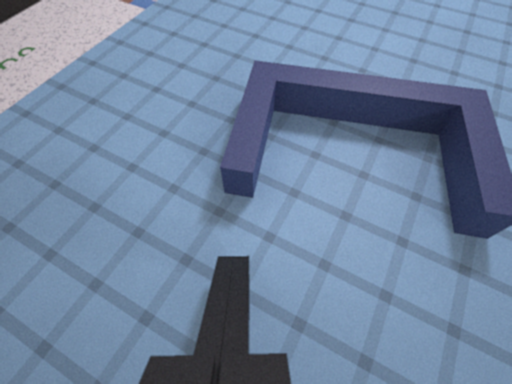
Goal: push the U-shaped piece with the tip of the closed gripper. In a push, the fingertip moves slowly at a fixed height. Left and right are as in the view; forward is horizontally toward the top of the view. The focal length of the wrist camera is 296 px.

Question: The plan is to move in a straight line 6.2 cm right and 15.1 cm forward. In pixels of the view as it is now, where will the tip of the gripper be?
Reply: (319, 81)

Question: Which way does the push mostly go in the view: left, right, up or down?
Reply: up

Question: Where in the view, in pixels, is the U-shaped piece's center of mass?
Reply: (359, 123)

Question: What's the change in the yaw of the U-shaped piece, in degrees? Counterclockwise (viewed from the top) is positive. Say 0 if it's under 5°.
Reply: -18
